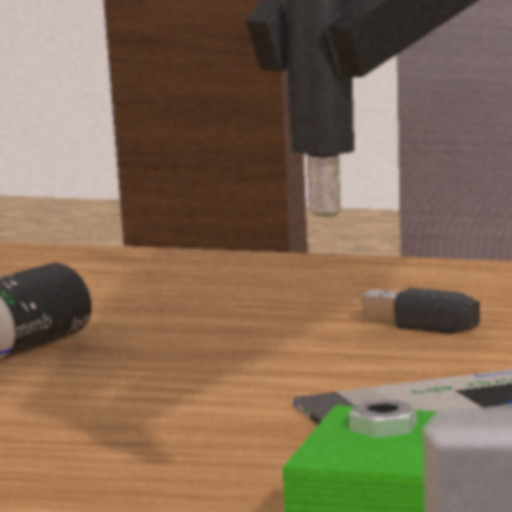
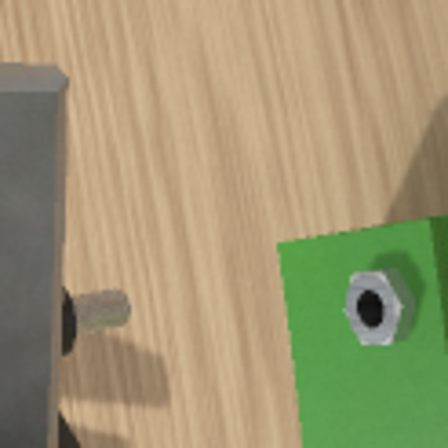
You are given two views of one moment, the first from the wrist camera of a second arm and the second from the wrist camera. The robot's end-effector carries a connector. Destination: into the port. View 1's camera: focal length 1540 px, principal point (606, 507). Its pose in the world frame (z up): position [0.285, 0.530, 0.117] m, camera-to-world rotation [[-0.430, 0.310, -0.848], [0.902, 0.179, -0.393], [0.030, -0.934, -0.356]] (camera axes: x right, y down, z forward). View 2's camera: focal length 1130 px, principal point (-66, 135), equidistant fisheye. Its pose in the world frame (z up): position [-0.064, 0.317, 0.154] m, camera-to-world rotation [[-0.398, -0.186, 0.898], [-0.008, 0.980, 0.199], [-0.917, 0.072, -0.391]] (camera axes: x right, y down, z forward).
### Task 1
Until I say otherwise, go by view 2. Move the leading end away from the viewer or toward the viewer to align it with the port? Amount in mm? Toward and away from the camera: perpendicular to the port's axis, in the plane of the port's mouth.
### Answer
Toward, 10.7 mm

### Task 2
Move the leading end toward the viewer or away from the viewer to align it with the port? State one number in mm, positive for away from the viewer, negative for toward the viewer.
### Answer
-10.7

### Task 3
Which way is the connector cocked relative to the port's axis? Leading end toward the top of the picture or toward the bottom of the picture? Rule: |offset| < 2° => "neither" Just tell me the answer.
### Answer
neither
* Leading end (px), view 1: (325, 215)
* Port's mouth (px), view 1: (382, 408)
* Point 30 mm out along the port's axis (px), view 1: (379, 249)
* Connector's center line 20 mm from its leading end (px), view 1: (321, 95)
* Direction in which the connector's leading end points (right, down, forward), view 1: [-0.03, 0.93, 0.36]
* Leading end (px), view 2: (123, 306)
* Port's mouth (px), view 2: (370, 309)
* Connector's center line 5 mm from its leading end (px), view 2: (94, 311)
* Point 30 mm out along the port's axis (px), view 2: (219, 343)
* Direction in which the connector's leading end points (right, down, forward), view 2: [0.92, -0.07, 0.39]
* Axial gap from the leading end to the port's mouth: 37.9 mm
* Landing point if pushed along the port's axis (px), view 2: (317, 271)
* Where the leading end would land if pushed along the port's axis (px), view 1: (332, 424)
